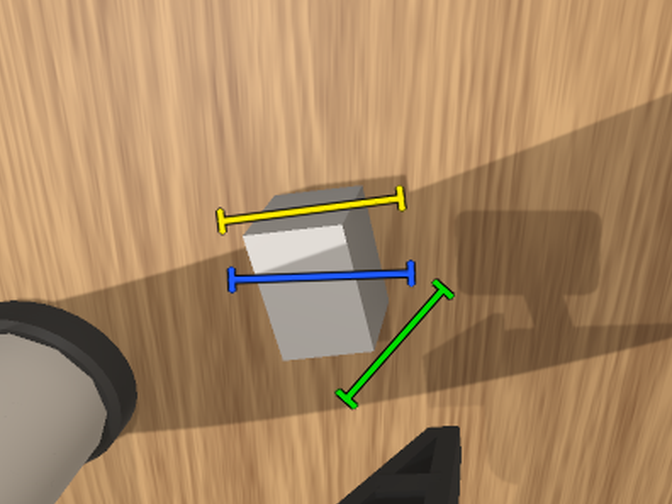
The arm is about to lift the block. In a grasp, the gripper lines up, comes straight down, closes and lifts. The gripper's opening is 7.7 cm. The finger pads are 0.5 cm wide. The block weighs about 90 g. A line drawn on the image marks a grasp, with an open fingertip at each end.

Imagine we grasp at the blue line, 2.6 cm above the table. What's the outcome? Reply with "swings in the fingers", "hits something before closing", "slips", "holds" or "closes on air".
holds
